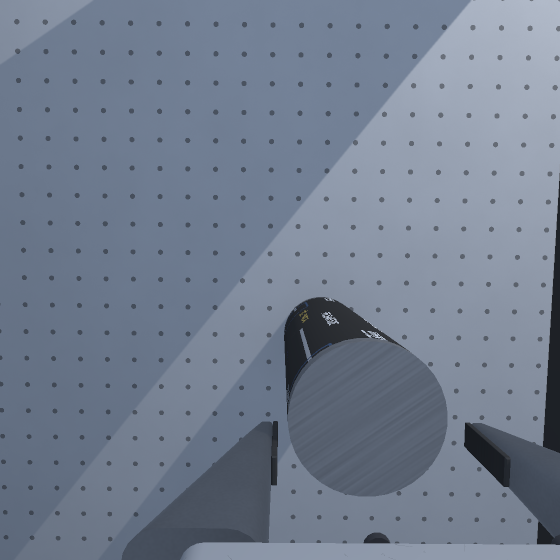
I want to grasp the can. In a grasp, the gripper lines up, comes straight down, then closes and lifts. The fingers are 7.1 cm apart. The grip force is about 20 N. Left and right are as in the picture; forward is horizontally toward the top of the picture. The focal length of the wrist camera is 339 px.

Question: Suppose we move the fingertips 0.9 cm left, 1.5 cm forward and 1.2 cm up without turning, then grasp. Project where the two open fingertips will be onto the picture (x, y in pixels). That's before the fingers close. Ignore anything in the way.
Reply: (250, 409) and (456, 410)

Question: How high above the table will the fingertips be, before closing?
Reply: 12.9 cm

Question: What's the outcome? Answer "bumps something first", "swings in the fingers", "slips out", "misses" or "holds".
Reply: holds
